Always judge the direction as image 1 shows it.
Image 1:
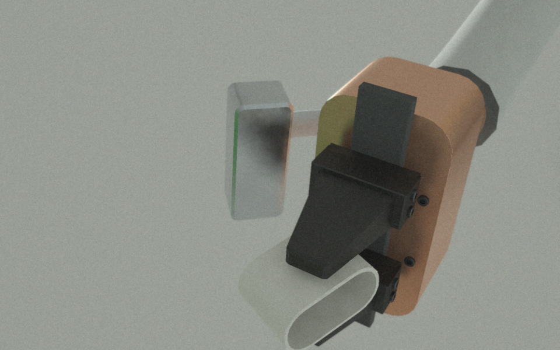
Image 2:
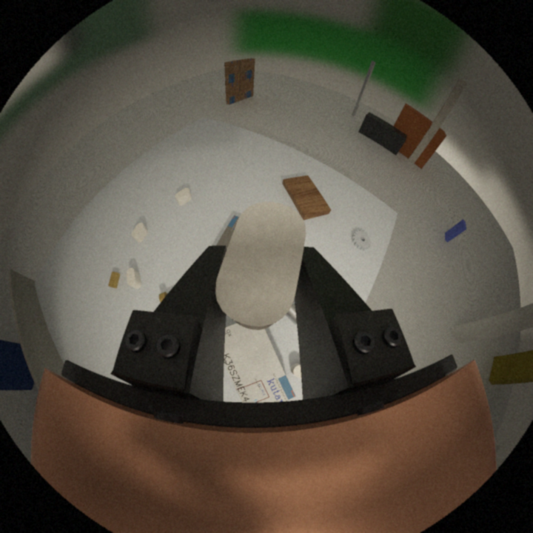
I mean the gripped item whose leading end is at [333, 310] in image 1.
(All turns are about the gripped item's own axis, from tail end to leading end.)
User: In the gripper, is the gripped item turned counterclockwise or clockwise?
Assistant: Counterclockwise

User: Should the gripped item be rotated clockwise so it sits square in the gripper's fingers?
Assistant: Yes
